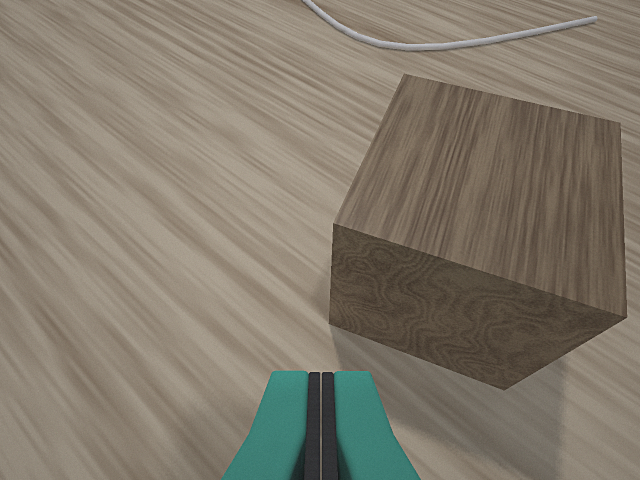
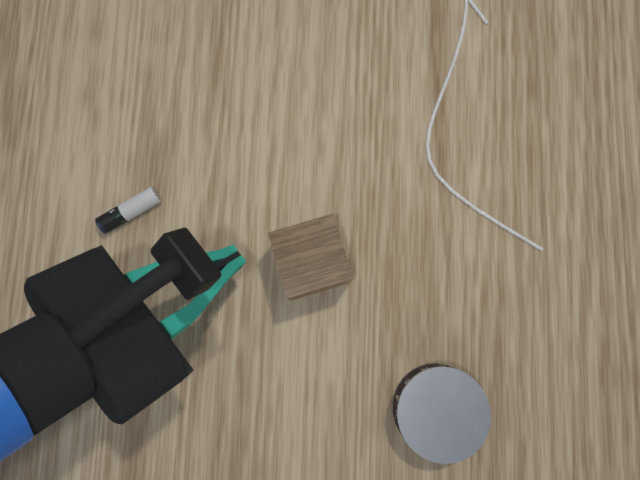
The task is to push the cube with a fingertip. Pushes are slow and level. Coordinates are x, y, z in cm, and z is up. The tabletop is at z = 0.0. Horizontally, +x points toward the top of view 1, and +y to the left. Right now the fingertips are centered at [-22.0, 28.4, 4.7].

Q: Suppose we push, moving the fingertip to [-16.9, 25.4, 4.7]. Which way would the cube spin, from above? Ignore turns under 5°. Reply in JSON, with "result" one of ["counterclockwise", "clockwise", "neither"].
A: {"result": "clockwise"}

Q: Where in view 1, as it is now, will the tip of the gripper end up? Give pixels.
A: [427, 211]
